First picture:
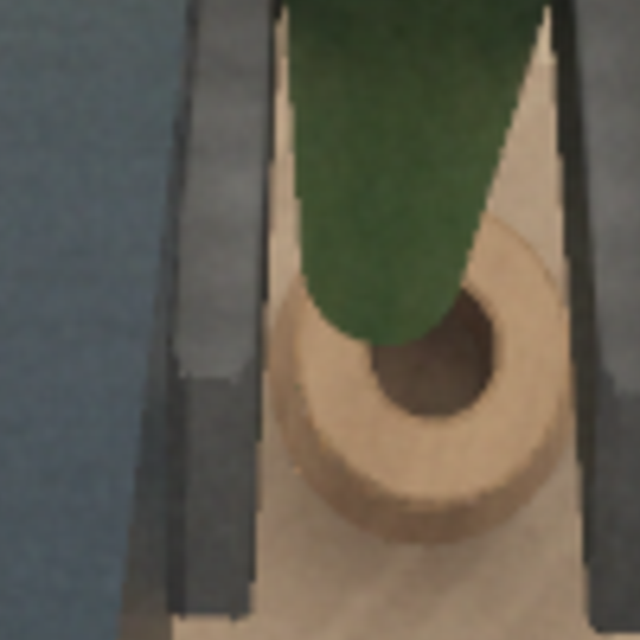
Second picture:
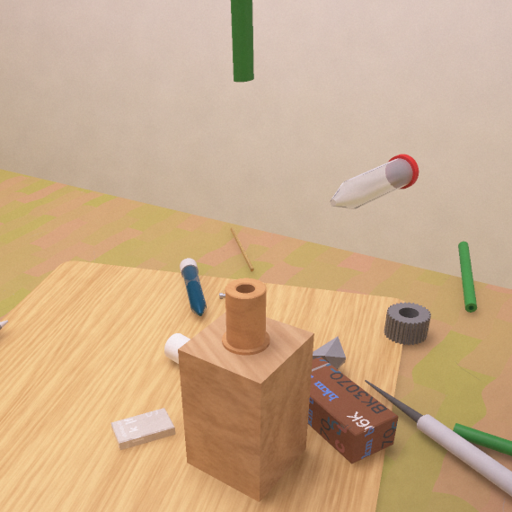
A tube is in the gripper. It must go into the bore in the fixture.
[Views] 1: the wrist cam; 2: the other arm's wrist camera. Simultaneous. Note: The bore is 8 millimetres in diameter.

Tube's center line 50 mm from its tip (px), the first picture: (403, 75)
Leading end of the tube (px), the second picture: (243, 79)
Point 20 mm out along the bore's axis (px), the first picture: (441, 327)
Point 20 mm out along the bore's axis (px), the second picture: (245, 245)
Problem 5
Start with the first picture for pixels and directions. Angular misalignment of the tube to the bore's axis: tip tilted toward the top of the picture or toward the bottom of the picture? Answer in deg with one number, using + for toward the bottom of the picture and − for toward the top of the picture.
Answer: 1
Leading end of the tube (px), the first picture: (382, 254)
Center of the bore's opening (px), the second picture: (245, 287)
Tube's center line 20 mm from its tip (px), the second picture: (241, 14)
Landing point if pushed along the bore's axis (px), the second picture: (244, 292)
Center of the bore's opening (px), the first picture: (433, 347)
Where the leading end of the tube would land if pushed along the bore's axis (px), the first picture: (364, 364)
